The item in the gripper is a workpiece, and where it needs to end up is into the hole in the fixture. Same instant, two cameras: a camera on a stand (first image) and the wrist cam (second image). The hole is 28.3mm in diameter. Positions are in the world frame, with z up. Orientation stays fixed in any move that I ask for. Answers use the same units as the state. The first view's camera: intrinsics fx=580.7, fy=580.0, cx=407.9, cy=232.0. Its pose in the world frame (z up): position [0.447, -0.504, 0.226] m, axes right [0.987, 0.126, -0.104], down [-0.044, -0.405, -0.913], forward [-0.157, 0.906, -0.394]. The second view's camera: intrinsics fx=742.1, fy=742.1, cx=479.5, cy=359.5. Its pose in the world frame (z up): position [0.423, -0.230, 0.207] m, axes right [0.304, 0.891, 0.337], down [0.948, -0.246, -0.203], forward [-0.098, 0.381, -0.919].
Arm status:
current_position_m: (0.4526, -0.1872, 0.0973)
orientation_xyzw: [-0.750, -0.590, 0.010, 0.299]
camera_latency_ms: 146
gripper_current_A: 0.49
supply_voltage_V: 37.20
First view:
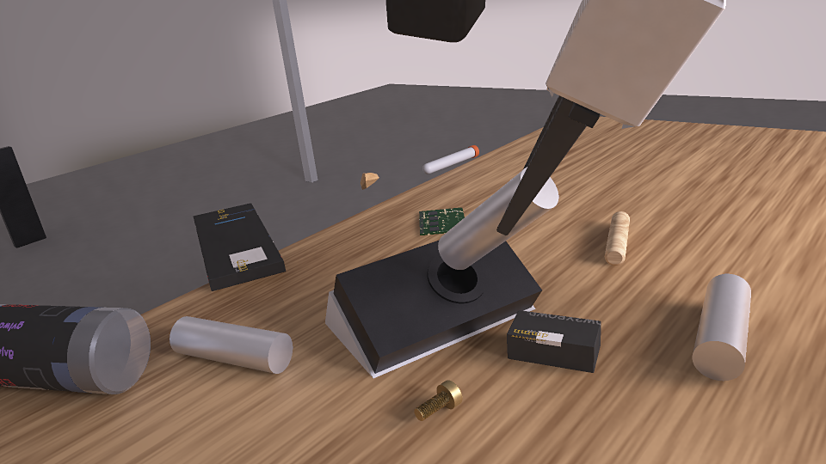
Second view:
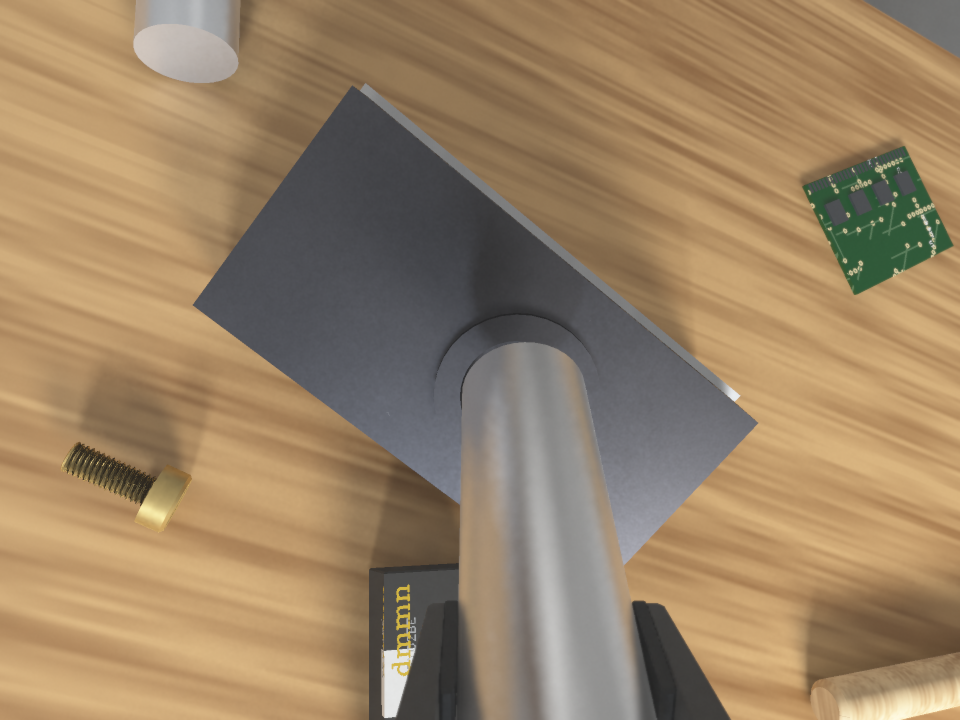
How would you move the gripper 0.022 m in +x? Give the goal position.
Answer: (0.4746, -0.1872, 0.0973)

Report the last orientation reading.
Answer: [-0.750, -0.590, 0.010, 0.299]

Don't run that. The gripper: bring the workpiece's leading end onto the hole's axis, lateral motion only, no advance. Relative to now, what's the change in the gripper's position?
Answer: (0.0067, -0.0013, -0.0032)
